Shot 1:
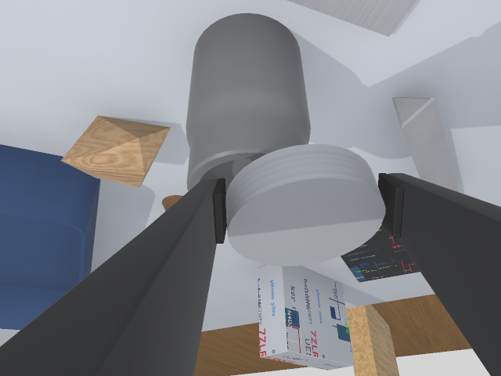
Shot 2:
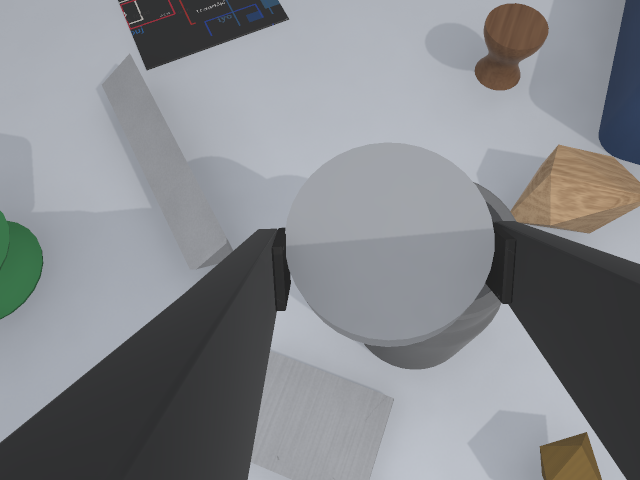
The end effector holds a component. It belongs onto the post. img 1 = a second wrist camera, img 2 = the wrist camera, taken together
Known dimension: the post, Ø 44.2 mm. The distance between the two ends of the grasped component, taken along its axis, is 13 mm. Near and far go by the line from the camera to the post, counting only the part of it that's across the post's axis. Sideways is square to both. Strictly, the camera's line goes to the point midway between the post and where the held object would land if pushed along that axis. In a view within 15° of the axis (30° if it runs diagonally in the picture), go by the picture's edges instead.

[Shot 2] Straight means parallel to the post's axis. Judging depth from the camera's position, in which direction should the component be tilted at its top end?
Away from the camera's position
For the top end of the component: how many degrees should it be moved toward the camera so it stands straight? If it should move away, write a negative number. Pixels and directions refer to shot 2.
-6°
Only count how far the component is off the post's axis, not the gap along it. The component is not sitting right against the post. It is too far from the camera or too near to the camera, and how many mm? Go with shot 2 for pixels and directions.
Too near to the camera, by 11.1 mm.
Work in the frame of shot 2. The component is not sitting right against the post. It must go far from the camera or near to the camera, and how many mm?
Far from the camera, by 11.1 mm.
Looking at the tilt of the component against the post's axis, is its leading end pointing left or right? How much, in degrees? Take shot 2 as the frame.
Right, 3°
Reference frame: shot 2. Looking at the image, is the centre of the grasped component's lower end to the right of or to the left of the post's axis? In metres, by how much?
Left, 0.0137 m
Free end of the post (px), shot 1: [249, 190]
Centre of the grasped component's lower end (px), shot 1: [299, 195]
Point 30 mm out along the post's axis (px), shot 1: [250, 270]
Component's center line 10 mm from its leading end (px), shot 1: [304, 220]
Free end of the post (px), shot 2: [444, 241]
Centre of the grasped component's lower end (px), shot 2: [386, 250]
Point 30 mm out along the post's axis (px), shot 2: [470, 190]
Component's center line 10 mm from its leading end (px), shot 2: [387, 238]
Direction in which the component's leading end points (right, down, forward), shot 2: [0.10, 0.33, 0.94]
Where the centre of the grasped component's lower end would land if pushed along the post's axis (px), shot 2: [384, 258]
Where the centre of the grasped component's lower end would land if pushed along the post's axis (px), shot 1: [298, 181]
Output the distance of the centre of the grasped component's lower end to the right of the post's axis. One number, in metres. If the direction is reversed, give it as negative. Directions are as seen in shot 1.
0.0172
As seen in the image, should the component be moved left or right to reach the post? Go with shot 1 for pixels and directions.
Left
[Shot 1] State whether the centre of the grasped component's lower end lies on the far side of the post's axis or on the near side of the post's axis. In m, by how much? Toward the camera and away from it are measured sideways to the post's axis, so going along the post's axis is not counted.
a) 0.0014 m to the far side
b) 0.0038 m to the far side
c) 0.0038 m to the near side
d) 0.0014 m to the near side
c
